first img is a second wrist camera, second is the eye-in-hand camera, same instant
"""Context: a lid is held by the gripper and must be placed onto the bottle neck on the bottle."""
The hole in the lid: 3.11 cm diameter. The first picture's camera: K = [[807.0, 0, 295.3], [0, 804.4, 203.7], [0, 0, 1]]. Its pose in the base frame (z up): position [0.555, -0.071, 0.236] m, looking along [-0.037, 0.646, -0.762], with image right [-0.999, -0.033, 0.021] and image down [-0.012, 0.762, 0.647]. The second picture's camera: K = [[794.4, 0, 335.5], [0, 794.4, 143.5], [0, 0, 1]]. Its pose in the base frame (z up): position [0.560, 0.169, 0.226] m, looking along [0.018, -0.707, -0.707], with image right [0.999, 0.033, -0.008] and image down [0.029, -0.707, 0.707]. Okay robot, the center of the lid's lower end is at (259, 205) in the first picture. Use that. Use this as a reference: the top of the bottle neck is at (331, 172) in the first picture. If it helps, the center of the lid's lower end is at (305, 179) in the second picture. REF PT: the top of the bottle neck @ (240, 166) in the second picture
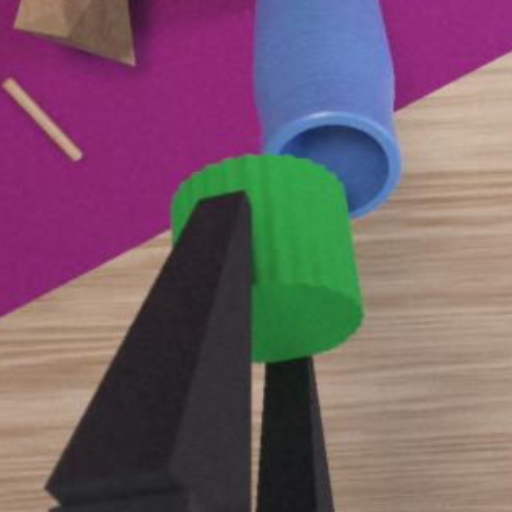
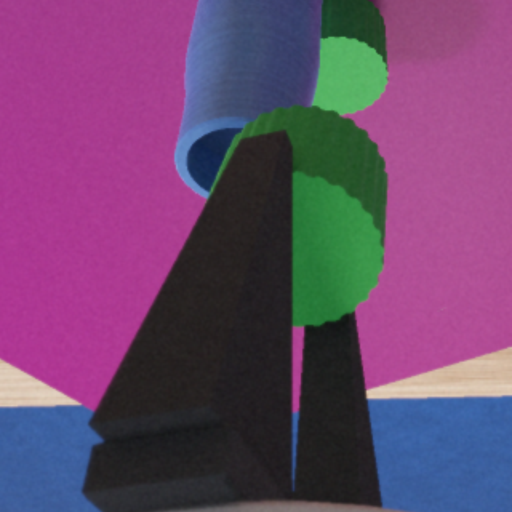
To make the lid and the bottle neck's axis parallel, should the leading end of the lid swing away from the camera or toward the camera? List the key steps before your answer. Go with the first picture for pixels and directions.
Leading end at (259, 205)
20 mm back along its center line: (266, 290)
If it were straight, that would be at (257, 273)
The difference has a component of 21.0 px away from the camera
At about 3.61 px/mm, that's 21.0 / 3.61 = 5.8 mm
Its rear end leans asin(5.8 / 20) = 17° that way, so its leading end points toward the camera
Final answer: away
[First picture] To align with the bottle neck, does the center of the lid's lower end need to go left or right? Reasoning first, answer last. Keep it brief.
Leading end at (259, 205), bottle neck at (331, 172)
Gap along the axis ≈ 6.9 mm
Pushed straight on, it lands at (259, 185)
Its miss has a component of 72.2 px left
Scale that way ≈ 4.65 px/mm
Offset = 72.2 / 4.65 = 15.5 mm
Final answer: right
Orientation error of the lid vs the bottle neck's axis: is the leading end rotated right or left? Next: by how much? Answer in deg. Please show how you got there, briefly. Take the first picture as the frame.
Leading end at (259, 205)
20 mm back along its center line: (266, 290)
If it were straight, that would be at (257, 273)
The difference has a component of 7.1 px right
At about 5.17 px/mm, that's 7.1 / 5.17 = 1.4 mm
Its rear end leans asin(1.4 / 20) = 4° that way, so its leading end points left
Final answer: left, 4°
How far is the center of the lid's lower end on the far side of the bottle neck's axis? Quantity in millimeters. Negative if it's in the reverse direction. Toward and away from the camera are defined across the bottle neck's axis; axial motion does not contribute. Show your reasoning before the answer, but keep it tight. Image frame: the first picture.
The first picture: leading end at (259, 205), bottle neck at (331, 172)
The second picture: leading end at (305, 179), bottle neck at (240, 166)
Let g be the gap along the axis, d the offset away from the first picture's camera, and s the offset to the right in the first picture
s ≈ -15.5 mm
In the first picture it looks 5.7 mm out along the axis: 0.62 g + 0.78 d + 0.06 s = 5.7
In the second picture it looks 1.0 mm out along the axis: 0.73 g - 0.67 d + 0.13 s = 1.0
Solving: g = 6.9 mm, d = 3.0 mm
Final answer: 3.0
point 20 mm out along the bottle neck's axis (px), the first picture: (336, 235)
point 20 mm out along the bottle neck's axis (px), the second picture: (231, 234)
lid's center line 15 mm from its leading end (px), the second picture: (297, 216)
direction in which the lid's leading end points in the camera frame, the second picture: [0.08, -0.47, 0.88]
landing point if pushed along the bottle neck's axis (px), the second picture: (306, 156)
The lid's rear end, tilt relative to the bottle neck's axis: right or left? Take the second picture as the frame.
left
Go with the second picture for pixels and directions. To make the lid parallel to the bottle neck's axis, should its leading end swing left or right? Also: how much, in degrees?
left, 6°
